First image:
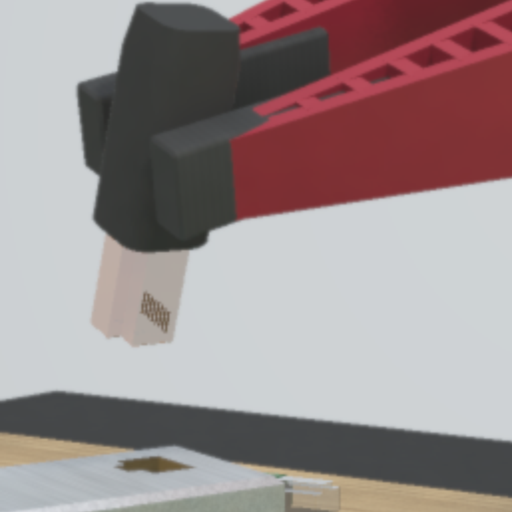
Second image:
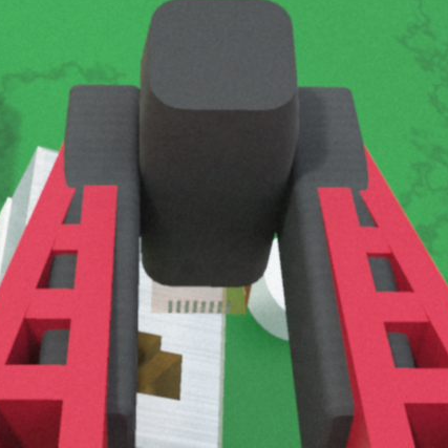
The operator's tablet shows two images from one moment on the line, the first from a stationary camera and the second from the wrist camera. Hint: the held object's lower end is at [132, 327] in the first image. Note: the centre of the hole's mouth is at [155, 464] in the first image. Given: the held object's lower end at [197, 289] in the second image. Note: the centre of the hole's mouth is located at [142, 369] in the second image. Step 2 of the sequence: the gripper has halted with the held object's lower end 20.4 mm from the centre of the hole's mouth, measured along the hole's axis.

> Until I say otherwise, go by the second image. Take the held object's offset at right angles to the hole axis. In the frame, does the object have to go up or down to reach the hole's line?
It has to go down in the frame.

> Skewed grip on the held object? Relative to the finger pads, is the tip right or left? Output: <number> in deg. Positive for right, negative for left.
0

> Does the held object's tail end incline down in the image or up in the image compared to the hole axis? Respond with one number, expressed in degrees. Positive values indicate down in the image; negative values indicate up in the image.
-1

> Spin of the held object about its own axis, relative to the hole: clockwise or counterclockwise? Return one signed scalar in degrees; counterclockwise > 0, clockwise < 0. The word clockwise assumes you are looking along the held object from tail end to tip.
3

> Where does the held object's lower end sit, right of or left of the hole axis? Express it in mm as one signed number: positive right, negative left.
0.2

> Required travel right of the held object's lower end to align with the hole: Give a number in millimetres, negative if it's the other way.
-0.2

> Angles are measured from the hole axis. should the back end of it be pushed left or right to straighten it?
right

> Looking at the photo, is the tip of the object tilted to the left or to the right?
To the right.
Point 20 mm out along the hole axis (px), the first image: [156, 328]
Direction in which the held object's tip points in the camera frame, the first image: [-0.23, 0.93, 0.27]
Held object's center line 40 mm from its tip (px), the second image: [217, 104]
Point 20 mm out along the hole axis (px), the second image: [195, 319]
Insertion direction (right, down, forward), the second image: [-0.34, 0.49, 0.80]
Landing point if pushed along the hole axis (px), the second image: [143, 344]
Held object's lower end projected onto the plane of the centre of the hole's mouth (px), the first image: [132, 467]
